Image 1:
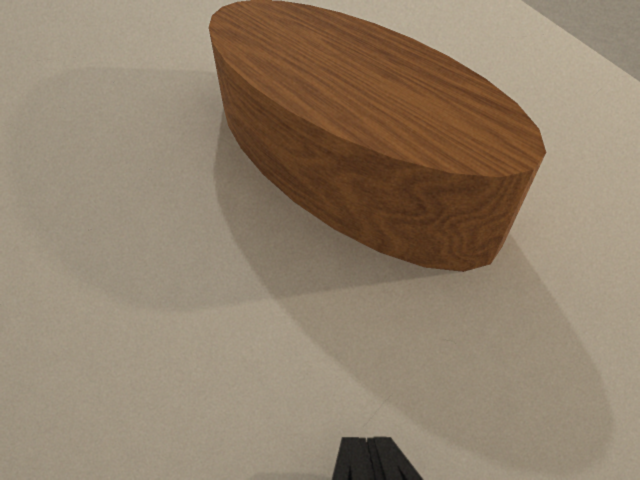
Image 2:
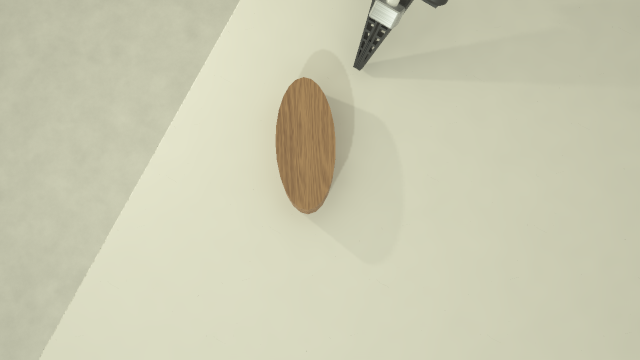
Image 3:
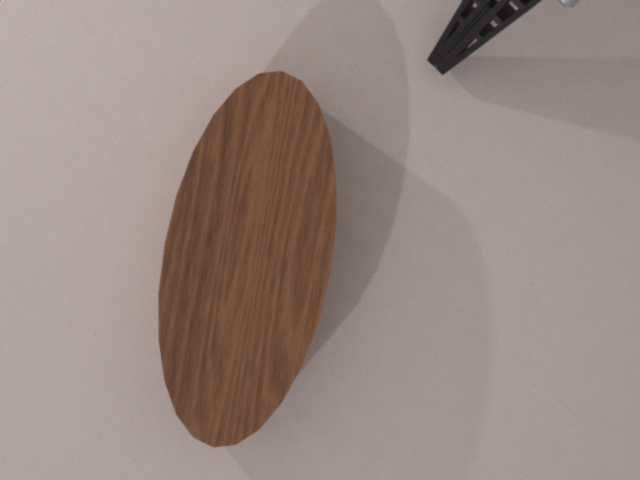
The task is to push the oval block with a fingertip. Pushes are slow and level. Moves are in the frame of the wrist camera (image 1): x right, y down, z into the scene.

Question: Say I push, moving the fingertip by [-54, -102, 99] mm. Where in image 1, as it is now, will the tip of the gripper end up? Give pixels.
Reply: [225, 125]

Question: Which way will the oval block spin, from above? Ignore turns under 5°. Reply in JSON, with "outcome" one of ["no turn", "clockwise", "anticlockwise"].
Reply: {"outcome": "no turn"}
